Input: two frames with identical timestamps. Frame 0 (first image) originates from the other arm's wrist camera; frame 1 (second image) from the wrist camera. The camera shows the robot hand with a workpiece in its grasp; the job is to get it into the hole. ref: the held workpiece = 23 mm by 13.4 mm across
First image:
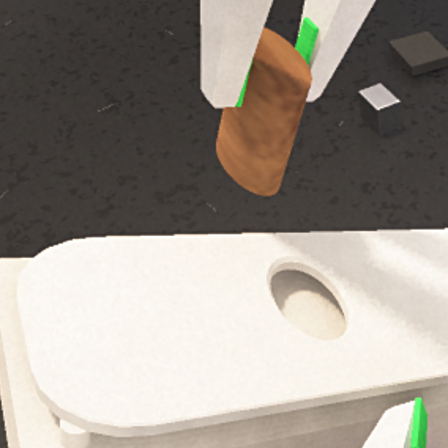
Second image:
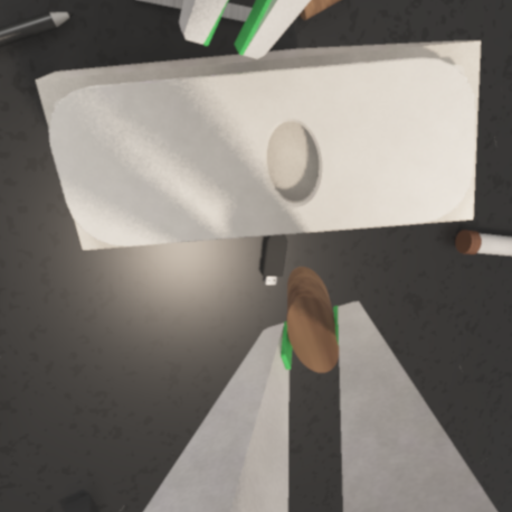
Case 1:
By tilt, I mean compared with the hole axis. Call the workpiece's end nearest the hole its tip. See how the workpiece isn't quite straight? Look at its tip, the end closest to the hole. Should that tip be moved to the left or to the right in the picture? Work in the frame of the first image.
Right
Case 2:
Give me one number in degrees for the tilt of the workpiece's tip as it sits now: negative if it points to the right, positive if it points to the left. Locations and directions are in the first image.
+1.7°
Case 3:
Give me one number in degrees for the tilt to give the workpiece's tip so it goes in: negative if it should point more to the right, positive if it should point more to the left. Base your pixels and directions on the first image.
-1.7°
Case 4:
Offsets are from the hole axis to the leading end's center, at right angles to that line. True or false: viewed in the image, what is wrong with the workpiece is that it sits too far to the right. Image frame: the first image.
False
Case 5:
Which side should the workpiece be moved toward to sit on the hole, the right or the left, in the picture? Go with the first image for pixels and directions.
right
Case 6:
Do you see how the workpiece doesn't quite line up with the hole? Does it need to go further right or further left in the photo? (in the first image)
It needs to go further right.
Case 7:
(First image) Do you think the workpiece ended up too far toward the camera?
No
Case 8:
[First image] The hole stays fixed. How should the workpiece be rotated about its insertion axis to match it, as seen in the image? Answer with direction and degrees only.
clockwise 13.6 degrees
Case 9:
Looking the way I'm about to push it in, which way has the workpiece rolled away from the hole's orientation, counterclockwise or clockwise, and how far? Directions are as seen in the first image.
Counterclockwise, 13.6°.
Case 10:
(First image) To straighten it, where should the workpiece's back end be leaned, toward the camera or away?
It should be leaned away from the camera.
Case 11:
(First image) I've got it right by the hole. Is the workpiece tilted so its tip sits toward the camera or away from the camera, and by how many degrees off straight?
Tip away from the camera, 10.1°
